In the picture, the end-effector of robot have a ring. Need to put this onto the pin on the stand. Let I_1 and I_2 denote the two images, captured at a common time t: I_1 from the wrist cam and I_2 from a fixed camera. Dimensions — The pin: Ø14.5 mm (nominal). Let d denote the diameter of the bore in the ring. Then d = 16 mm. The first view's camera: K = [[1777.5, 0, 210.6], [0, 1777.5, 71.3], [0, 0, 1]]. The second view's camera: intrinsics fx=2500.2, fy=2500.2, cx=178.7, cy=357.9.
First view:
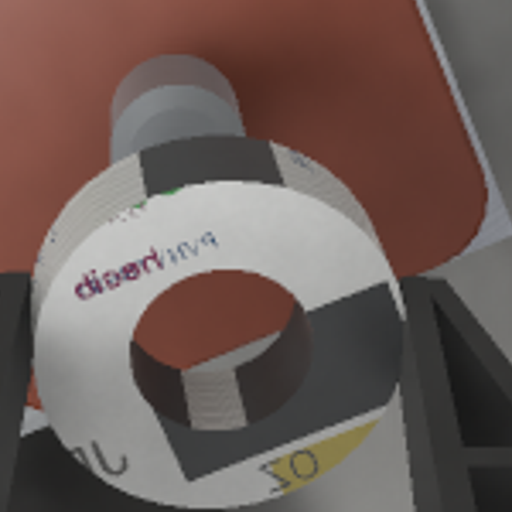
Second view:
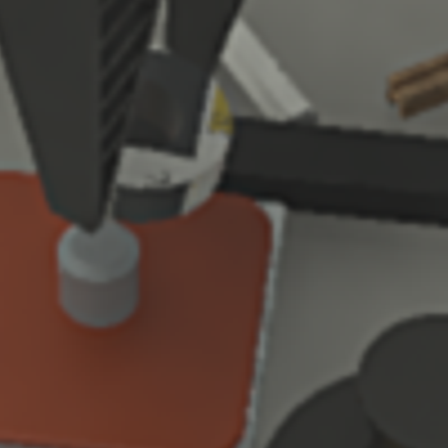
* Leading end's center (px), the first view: (208, 296)
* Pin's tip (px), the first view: (179, 156)
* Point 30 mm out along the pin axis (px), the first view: (190, 256)
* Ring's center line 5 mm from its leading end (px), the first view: (215, 323)
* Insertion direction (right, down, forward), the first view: [-0.05, -0.25, 0.97]
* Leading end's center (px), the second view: (127, 150)
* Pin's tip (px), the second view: (98, 243)
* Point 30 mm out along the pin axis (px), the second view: (96, 131)
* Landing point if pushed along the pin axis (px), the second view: (128, 248)
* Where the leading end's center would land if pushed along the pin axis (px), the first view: (196, 202)
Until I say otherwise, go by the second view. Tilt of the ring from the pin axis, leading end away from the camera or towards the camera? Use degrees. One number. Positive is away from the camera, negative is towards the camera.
1
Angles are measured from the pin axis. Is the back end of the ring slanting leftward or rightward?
It slants rightward.
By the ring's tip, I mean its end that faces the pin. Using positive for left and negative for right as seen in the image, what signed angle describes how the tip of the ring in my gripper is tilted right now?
8°
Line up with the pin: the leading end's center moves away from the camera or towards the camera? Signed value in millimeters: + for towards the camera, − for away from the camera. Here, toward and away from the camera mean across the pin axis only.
-1.2
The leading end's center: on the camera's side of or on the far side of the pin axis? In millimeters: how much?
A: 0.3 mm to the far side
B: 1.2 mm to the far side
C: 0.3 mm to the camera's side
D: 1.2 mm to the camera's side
D
